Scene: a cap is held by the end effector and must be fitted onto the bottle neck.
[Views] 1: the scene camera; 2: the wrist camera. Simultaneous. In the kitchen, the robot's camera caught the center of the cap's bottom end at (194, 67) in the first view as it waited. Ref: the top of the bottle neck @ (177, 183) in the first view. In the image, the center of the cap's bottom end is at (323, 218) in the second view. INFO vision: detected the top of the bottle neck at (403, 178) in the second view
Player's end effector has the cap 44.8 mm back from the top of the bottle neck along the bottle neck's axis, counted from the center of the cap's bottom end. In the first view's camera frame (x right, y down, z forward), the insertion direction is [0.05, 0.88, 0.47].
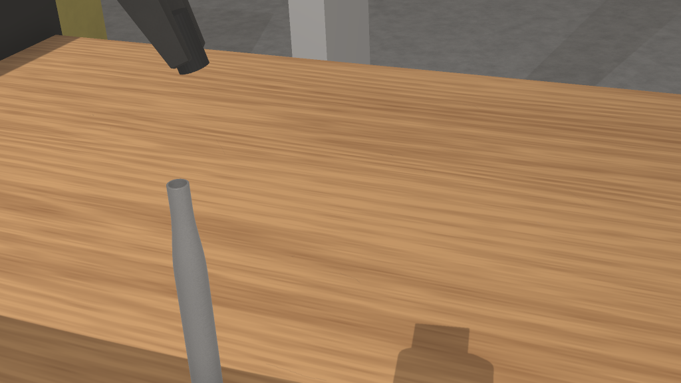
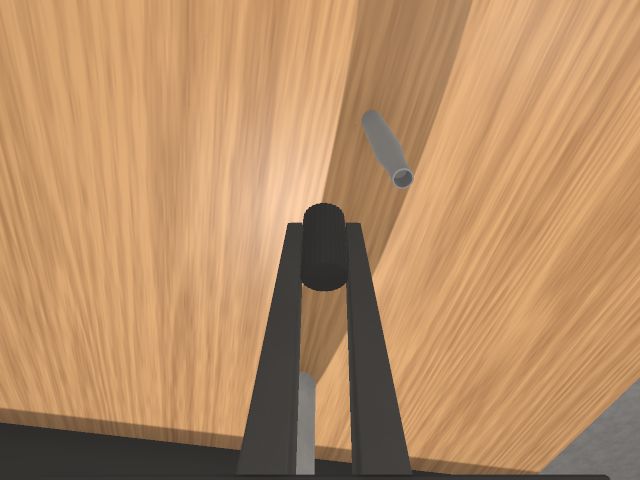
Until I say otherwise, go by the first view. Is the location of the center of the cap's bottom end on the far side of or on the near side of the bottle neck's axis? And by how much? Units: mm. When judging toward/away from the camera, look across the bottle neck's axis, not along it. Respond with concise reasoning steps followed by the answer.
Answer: The first view: leading end at (194, 67), bottle neck at (177, 183)
The second view: leading end at (323, 218), bottle neck at (403, 178)
Let g be the gap along the axis, d the offset away from the first view's camera, and s the offset to the right in the first view
s ≈ 15.9 mm
In the first view it looks 56.3 mm out along the axis: 0.9 g + 0.44 d - 0.01 s = 56.3
In the second view it looks -33.2 mm across the axis (right is positive): -0.98 d + 0.18 s = -33.2
Solving: g = 44.7 mm, d = 36.8 mm
So: 36.8 mm to the far side
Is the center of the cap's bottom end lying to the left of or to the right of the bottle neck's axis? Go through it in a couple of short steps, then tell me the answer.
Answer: Leading end at (194, 67), bottle neck at (177, 183)
Gap along the axis ≈ 44.8 mm
Pushed straight on, it lands at (204, 148)
Its miss has a component of 31.8 px right
Scale that way ≈ 2.0 px/mm
Offset = 31.8 / 2.0 = 15.9 mm
So: right
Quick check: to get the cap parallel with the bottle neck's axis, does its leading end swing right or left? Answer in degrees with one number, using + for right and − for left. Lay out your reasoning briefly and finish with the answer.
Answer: Leading end at (194, 67)
10 mm back along its center line: (186, 49)
If it were straight, that would be at (191, 48)
The difference has a component of 5.2 px left
At about 2.04 px/mm, that's 5.2 / 2.04 = 2.5 mm
Its back end leans asin(2.5 / 10) = 14° that way, so its leading end points right
So: -14
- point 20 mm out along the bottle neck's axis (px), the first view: (172, 146)
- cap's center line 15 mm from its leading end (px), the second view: (324, 246)
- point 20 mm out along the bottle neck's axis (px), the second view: (411, 194)
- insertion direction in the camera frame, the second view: [0.00, -0.51, 0.86]
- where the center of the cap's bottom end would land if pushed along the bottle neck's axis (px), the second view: (324, 177)
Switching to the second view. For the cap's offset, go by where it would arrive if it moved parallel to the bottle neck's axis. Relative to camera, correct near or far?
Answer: Far
